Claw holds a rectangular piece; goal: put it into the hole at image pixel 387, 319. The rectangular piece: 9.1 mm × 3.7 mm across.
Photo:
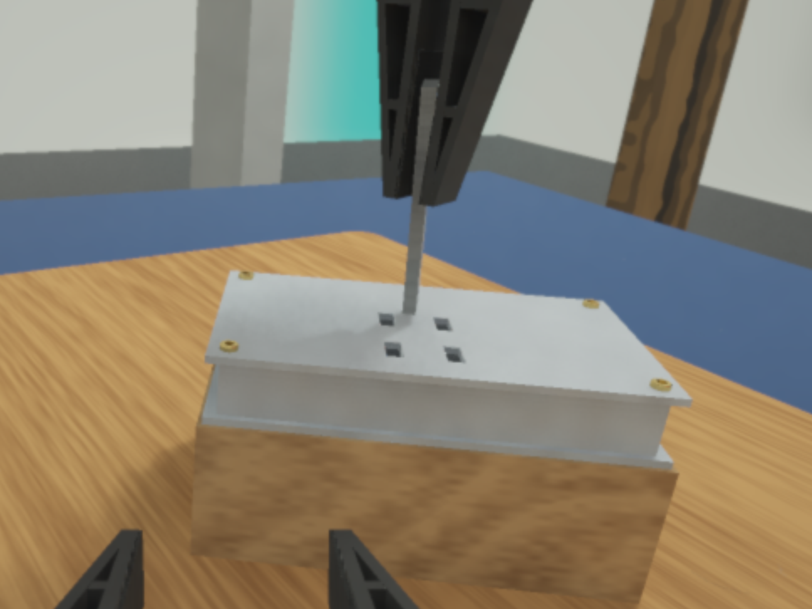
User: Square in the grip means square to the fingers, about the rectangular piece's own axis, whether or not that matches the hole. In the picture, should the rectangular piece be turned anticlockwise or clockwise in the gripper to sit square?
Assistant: clockwise
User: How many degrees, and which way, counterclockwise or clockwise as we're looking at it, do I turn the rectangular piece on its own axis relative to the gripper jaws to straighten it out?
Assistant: 21 degrees clockwise
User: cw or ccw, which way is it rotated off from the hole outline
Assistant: cw
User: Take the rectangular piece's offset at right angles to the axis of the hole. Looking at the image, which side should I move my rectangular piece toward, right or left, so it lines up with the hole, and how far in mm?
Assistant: Left, 6 mm
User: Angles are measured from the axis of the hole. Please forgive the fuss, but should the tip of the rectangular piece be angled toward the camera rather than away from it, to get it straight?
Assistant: Yes
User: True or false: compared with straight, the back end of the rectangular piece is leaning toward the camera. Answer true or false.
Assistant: true
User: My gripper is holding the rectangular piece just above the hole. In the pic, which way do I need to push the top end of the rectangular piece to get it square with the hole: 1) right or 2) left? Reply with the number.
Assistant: 1
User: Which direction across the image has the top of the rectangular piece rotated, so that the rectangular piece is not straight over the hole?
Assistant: Left
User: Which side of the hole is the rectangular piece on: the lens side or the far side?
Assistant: the far side
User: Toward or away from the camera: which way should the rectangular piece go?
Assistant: Toward the camera
